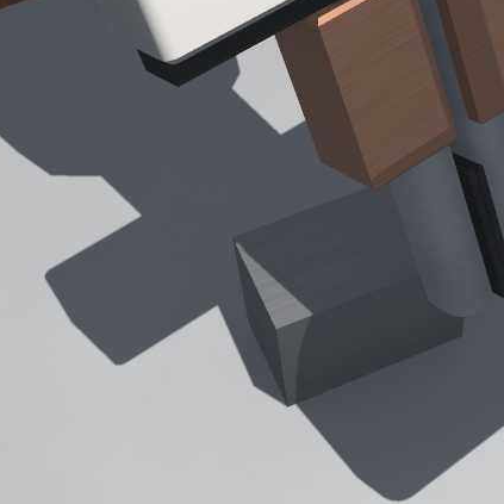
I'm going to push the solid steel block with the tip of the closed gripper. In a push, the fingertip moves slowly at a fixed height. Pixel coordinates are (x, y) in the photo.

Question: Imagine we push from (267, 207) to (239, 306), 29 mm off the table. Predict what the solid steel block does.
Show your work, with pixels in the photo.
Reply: In the photo, it goes mostly down.
The center of mass is at (352, 289). Projected to the push's height, it's at (352, 273).
The push's line passes left of the center of mass.
Pushing down, left of the center of mass, turns it counterclockwise.
Answer: It slides, and turns counterclockwise by about 30° (seen from above).
